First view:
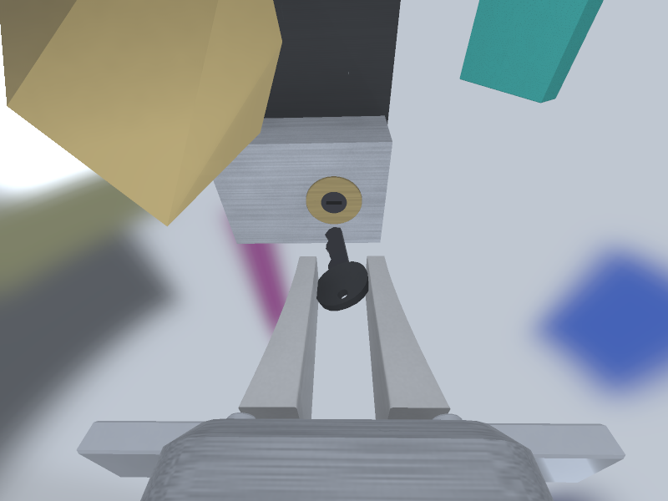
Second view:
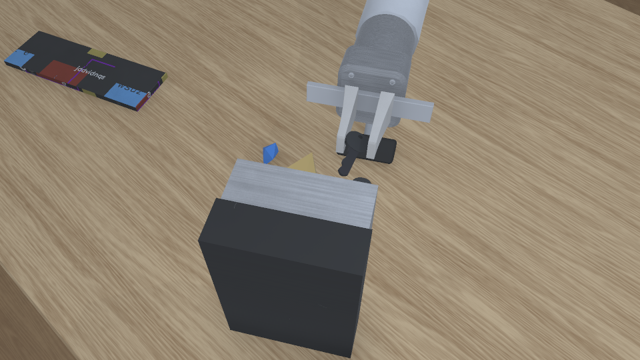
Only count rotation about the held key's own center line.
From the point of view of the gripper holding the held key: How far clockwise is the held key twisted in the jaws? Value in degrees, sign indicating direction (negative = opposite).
-23.2
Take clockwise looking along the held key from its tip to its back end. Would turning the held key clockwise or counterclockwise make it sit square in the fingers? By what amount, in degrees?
counterclockwise, 23.2°
